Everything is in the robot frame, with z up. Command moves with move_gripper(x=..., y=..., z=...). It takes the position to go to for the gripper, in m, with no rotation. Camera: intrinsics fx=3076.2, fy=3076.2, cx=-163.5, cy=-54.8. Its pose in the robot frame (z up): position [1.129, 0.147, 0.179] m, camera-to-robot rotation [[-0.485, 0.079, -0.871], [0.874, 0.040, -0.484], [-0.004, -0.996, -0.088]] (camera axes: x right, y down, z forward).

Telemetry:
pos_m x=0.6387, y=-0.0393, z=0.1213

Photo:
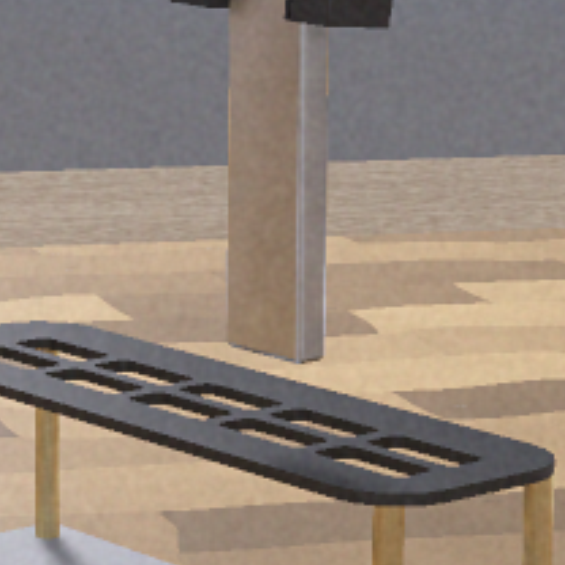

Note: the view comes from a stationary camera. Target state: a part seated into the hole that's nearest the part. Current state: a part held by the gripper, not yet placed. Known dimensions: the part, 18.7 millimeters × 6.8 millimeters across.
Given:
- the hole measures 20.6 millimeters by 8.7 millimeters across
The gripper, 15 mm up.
move_gripper(x=0.6387, y=-0.0393, z=0.1363)
